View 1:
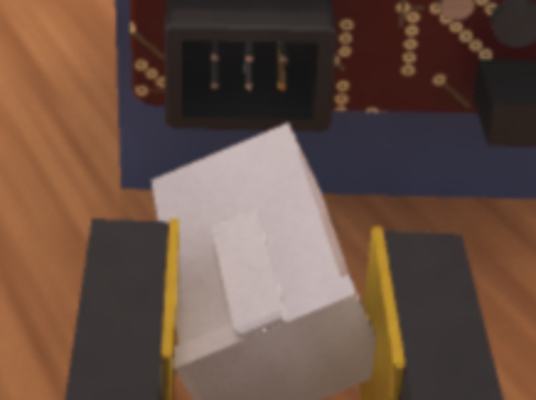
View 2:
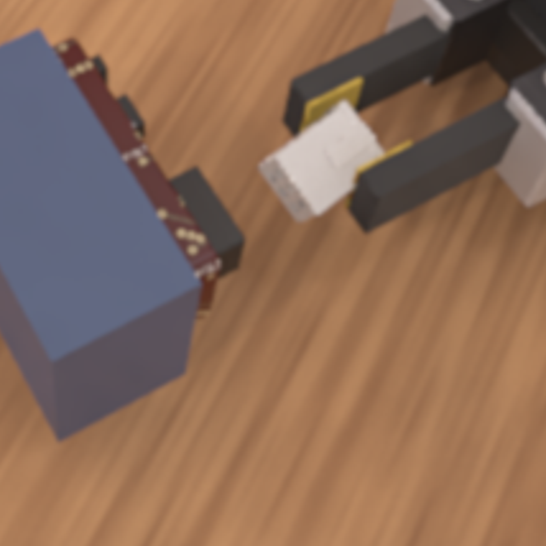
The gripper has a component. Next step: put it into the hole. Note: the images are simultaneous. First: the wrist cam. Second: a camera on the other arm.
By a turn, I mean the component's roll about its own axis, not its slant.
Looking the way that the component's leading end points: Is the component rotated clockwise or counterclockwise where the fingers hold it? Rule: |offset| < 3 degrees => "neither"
counterclockwise
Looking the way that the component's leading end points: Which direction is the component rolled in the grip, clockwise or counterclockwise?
counterclockwise
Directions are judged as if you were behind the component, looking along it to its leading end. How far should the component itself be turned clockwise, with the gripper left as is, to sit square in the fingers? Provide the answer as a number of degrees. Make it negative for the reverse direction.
22.7
